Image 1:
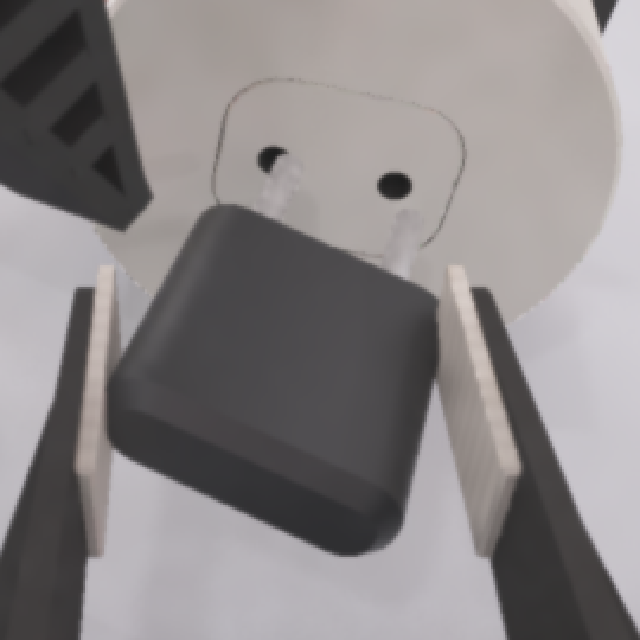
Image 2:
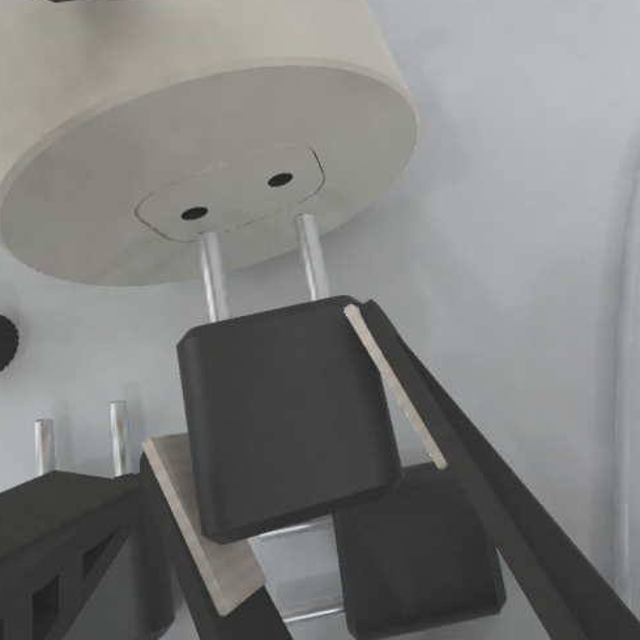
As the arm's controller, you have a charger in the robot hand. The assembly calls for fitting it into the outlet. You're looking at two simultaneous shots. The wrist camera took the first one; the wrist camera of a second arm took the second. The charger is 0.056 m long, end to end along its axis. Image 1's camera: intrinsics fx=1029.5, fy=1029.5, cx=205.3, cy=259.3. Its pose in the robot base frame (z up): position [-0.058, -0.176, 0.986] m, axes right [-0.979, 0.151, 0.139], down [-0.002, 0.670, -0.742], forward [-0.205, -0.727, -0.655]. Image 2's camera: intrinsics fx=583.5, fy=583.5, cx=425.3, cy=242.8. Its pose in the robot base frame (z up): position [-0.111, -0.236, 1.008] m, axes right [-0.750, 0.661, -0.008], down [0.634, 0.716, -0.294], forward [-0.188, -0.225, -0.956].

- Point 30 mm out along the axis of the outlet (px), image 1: (320, 303)

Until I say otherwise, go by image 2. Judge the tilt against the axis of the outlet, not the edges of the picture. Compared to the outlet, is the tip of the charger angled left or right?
Right.
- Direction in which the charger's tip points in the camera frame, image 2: [-0.25, -0.93, 0.27]

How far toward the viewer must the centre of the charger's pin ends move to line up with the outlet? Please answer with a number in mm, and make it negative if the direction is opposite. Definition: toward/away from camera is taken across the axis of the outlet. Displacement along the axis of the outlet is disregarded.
-4

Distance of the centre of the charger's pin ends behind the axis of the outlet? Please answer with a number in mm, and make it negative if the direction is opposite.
-4
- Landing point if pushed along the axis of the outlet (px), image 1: (353, 156)

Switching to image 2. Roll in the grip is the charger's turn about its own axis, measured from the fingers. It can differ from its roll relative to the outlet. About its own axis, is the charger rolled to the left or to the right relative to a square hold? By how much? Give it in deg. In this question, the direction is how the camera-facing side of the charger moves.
17° right
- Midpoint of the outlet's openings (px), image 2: (237, 196)
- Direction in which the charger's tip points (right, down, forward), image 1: [0.31, -0.61, 0.73]

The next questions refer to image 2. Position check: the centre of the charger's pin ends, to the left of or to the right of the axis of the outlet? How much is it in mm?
1 mm right

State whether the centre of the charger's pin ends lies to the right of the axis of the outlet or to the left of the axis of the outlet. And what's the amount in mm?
1 mm right

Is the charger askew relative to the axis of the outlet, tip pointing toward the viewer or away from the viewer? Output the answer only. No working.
Toward
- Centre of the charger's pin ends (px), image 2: (255, 224)
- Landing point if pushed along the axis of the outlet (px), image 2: (241, 186)
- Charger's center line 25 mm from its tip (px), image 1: (308, 301)
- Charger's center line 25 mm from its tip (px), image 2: (278, 346)
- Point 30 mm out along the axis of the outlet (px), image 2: (285, 326)
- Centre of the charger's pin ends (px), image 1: (350, 191)
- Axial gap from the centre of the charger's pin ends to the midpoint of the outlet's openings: 9 mm
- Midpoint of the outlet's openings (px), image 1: (334, 173)

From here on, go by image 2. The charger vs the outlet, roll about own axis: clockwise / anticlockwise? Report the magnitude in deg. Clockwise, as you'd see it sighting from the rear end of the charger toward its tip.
9° clockwise

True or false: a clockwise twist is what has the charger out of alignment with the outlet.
True

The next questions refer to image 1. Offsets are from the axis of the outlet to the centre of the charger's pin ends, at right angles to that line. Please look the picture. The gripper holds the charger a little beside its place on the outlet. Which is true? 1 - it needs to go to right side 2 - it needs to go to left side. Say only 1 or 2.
2

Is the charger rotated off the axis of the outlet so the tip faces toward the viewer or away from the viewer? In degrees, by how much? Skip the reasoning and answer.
0°
